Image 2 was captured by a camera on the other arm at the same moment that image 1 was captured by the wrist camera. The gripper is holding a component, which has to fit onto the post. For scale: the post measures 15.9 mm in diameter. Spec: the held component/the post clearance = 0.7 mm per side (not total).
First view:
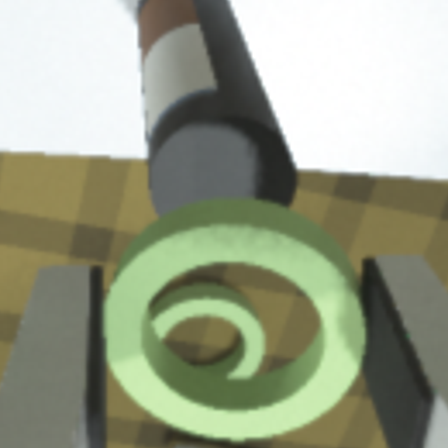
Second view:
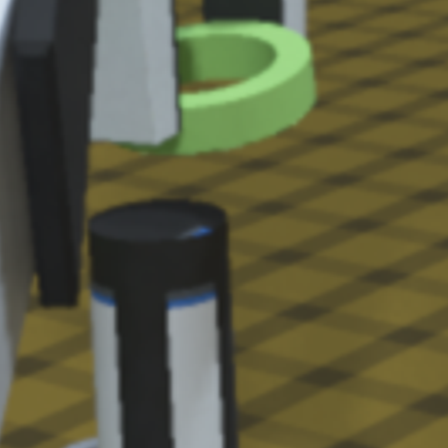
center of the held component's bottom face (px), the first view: [235, 307]
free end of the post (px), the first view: [223, 183]
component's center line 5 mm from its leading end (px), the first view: [232, 338]
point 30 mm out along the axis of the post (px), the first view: [262, 359]
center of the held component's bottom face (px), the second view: [206, 109]
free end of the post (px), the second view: [157, 219]
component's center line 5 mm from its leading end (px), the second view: [200, 67]
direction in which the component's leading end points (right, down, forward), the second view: [0.12, 0.97, 0.21]
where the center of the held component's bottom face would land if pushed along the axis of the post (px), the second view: [211, 224]
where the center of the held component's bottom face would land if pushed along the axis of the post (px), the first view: [222, 239]

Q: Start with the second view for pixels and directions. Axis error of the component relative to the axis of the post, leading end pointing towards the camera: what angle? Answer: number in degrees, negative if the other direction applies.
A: -8

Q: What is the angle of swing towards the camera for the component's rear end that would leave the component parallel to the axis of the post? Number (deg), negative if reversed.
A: -8

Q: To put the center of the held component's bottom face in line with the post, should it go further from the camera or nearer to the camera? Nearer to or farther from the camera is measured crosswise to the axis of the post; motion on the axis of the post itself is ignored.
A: further

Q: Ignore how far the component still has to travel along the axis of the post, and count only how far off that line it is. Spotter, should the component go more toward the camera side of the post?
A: No

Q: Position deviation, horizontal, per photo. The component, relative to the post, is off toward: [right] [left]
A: Right

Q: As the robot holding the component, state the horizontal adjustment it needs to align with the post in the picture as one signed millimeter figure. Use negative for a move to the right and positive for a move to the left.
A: +6 mm

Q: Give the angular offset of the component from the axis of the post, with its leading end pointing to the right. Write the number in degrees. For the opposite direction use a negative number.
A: 5
